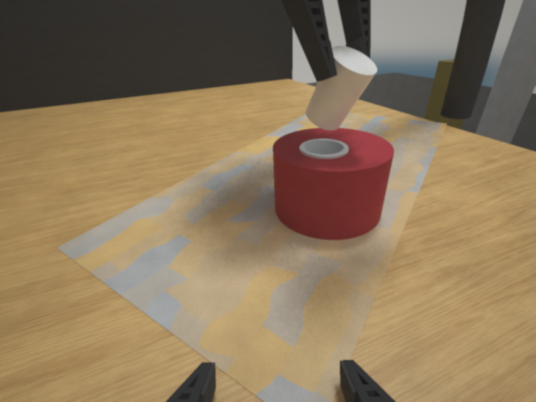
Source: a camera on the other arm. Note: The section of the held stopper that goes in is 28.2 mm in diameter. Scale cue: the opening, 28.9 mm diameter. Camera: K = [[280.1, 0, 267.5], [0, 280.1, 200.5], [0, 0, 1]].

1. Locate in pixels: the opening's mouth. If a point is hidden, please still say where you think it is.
x=323, y=146
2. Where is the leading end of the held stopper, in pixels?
x=323, y=117
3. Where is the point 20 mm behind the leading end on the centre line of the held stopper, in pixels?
x=336, y=93
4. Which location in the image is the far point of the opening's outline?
x=324, y=140
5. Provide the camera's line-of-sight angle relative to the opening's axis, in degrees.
69
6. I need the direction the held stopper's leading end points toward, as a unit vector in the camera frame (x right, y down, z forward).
[-0.28, 0.57, 0.77]
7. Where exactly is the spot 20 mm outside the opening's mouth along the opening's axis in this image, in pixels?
x=325, y=119
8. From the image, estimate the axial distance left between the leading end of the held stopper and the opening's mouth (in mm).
21
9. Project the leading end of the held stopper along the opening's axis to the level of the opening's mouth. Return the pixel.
x=321, y=144
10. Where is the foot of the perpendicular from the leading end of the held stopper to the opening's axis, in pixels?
x=325, y=118
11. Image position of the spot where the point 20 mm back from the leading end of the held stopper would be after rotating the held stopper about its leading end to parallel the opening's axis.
x=325, y=87
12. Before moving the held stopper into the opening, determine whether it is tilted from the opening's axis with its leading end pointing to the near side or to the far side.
far side
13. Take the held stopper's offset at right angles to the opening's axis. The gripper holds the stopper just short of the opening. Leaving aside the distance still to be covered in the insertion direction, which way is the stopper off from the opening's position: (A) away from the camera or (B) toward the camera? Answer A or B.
A
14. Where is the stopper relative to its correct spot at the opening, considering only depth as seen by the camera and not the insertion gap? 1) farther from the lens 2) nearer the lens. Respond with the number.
1
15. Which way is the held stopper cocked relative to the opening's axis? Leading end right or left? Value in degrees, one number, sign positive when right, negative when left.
-22
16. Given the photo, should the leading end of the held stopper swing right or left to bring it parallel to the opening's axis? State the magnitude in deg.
22° right
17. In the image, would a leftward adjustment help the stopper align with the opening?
No
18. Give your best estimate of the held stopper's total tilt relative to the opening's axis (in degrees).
29
